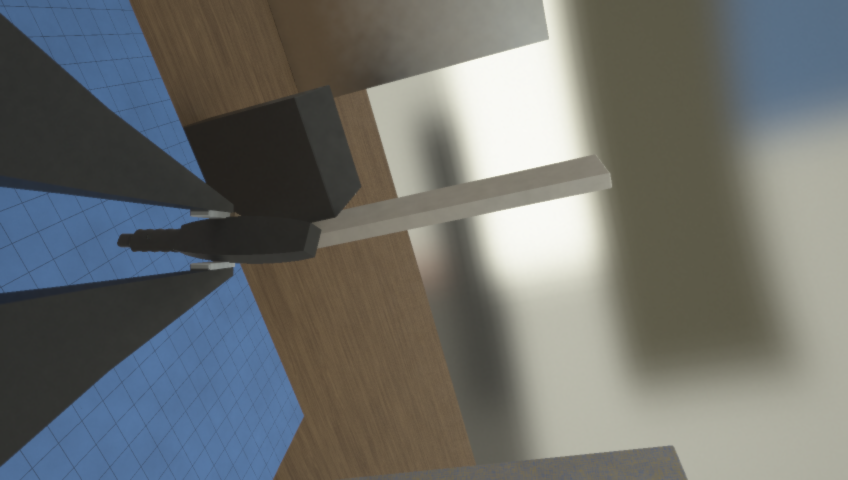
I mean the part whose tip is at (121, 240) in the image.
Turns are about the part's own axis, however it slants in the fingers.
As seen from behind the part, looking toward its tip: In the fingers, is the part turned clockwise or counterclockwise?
clockwise
